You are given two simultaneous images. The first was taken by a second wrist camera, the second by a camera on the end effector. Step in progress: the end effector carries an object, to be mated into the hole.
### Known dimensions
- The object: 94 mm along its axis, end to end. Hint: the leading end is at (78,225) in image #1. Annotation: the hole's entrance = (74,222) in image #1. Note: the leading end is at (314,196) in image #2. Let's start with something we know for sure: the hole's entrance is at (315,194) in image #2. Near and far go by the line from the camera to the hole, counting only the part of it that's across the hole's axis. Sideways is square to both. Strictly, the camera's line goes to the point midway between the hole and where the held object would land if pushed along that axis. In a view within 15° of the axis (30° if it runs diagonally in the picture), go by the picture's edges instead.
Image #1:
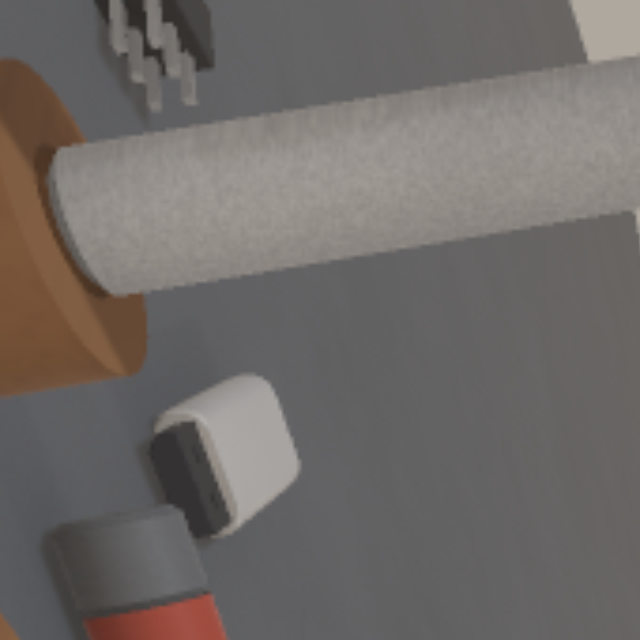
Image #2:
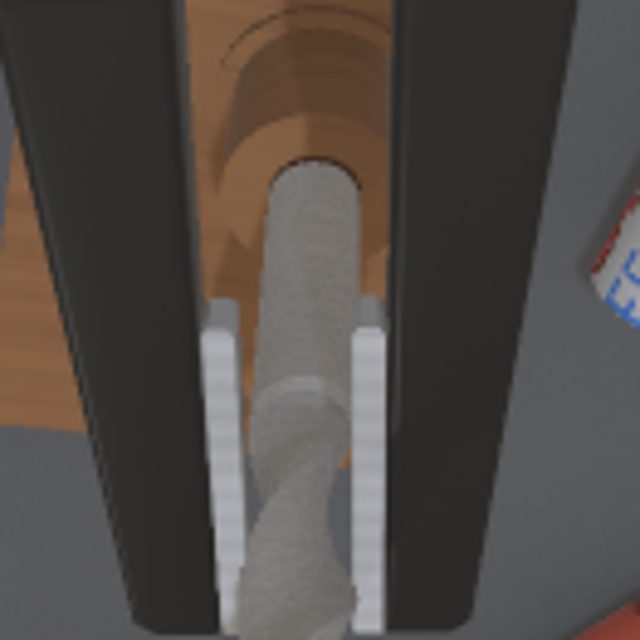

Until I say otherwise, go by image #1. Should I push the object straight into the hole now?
Yes. It's lined up and straight, so guide it straight in.
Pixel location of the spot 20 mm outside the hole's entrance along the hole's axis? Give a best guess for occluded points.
(401,170)
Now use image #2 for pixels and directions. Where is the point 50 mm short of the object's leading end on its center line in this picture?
(302,478)
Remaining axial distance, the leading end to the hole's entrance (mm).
0 mm
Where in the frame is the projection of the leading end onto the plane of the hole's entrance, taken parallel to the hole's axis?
(314,195)
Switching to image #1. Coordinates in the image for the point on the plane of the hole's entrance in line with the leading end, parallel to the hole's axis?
(75,225)
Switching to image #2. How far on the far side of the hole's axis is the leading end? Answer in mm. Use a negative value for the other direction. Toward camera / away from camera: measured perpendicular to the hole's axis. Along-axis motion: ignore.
0
